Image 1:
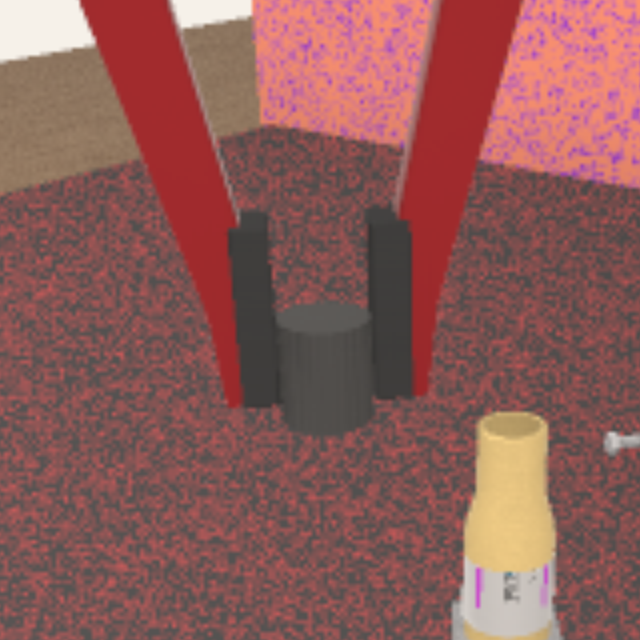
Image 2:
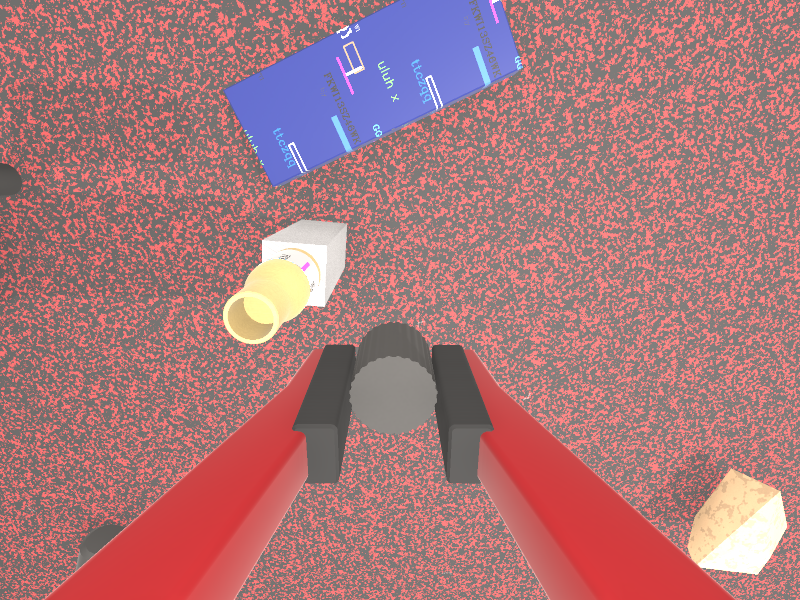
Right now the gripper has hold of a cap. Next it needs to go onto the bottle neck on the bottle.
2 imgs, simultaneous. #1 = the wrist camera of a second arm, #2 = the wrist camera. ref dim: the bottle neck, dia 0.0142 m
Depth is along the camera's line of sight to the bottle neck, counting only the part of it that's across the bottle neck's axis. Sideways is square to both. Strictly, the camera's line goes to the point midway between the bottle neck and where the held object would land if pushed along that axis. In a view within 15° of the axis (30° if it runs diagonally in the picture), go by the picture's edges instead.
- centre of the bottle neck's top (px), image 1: (512, 425)
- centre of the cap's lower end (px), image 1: (328, 416)
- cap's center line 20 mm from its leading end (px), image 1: (323, 321)
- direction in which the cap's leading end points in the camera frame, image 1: [0.02, 0.84, 0.55]
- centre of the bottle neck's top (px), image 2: (250, 318)
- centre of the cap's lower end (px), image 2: (393, 355)
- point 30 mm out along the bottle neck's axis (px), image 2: (198, 372)
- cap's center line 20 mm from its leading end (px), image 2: (393, 394)
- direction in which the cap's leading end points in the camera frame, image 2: [-0.01, -0.29, 0.96]
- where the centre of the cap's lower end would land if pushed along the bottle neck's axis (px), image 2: (393, 355)
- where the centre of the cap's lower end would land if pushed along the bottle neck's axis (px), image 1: (328, 416)

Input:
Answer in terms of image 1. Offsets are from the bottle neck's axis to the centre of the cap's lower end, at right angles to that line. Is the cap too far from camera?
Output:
Yes

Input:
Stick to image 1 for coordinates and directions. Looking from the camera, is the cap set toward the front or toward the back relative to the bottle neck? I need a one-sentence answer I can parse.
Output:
It is set toward the back.
